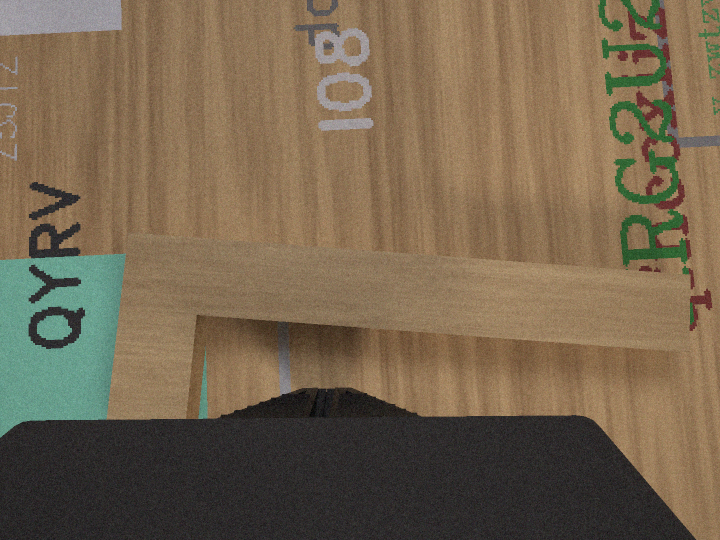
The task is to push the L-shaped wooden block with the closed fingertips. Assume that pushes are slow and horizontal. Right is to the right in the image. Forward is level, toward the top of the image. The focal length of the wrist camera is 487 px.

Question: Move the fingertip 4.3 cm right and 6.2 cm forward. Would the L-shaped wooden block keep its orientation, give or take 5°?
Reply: No

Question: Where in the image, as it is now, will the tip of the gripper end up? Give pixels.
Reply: (467, 194)

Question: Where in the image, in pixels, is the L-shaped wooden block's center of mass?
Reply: (348, 315)

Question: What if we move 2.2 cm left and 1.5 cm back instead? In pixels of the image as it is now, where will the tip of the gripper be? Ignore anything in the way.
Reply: (252, 452)

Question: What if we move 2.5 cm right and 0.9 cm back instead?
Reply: (410, 431)
